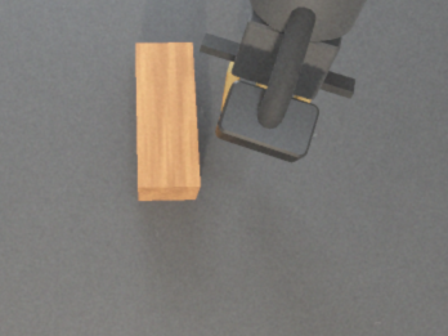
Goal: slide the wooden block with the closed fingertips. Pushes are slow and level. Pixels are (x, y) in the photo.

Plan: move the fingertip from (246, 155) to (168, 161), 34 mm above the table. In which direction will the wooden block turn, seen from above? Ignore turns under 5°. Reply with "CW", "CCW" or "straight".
CW
